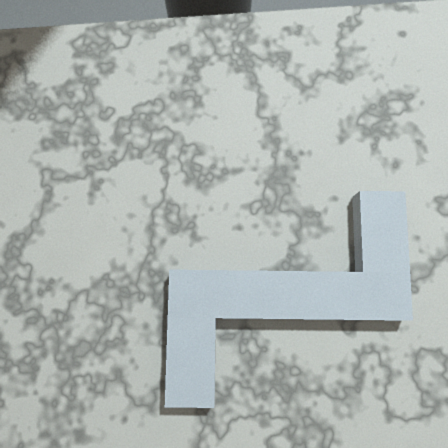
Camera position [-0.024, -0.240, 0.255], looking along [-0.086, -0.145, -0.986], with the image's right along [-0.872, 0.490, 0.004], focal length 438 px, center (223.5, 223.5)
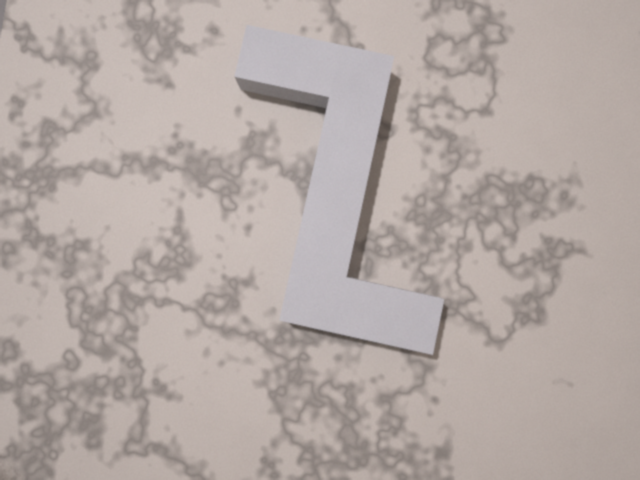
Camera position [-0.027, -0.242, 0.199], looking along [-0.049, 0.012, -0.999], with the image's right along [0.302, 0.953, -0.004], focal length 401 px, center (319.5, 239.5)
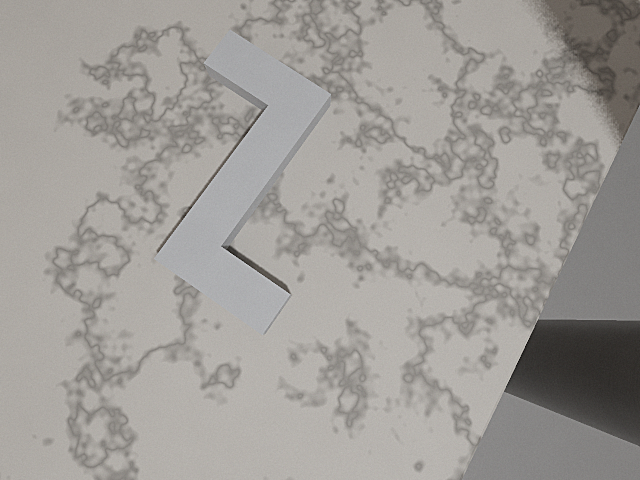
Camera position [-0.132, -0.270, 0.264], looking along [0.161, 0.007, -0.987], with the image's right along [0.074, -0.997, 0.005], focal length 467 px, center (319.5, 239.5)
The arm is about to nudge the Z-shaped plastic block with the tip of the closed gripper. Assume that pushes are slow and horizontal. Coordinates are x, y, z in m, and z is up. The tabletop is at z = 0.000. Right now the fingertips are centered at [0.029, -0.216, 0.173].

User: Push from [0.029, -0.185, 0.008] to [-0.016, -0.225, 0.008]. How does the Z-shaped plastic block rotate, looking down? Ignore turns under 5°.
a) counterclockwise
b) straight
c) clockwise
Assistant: c
